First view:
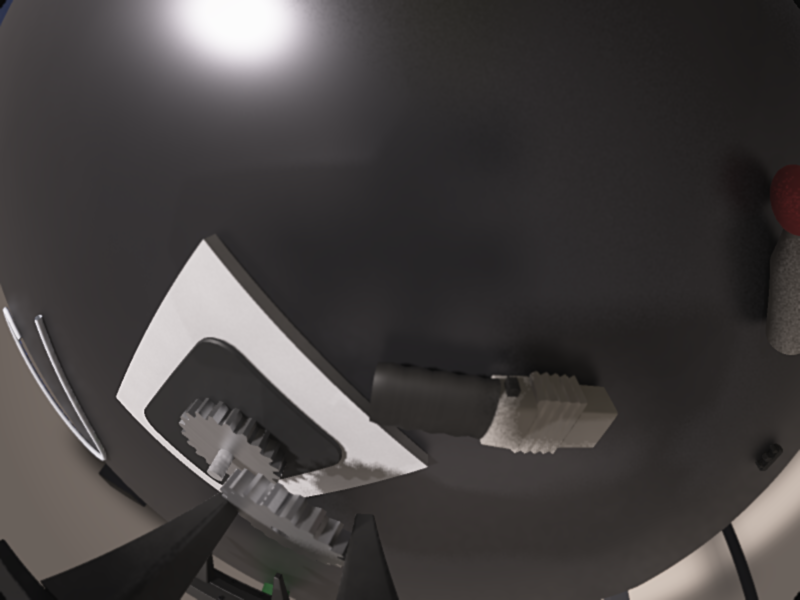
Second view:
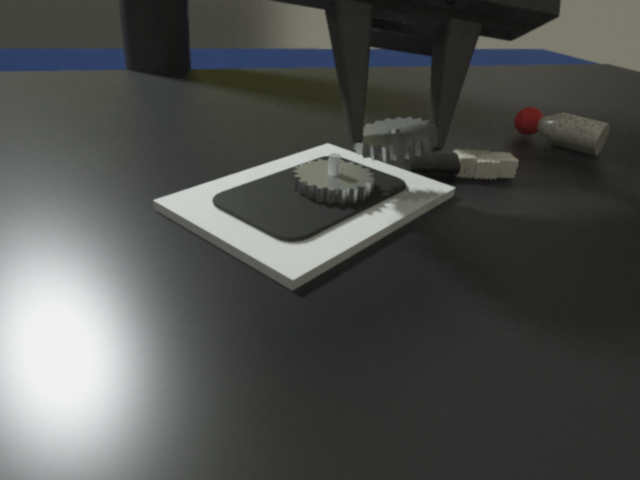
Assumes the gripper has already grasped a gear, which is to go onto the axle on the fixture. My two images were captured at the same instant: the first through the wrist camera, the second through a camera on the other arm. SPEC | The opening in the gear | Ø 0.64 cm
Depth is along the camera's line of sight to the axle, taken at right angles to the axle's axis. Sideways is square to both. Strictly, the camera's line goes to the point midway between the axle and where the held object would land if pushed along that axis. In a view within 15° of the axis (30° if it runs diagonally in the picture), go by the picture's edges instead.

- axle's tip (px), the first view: [214, 475]
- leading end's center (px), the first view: [292, 514]
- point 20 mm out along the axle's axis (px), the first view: [189, 521]
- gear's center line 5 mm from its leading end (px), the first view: [284, 526]
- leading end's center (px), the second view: [395, 144]
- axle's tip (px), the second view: [335, 155]
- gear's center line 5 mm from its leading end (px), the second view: [395, 135]
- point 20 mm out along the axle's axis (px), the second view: [338, 116]
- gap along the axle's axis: 5 mm
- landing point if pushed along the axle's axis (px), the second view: [394, 154]
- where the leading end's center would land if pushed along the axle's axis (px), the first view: [297, 500]
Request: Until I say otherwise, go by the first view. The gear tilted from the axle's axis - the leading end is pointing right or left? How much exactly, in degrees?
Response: 10° right
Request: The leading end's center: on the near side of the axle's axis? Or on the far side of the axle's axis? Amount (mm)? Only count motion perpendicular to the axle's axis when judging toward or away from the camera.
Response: 16 mm to the near side
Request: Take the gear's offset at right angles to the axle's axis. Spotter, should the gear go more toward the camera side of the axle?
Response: No
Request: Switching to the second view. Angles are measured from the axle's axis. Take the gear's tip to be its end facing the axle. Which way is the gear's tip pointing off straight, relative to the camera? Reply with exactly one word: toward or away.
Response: away
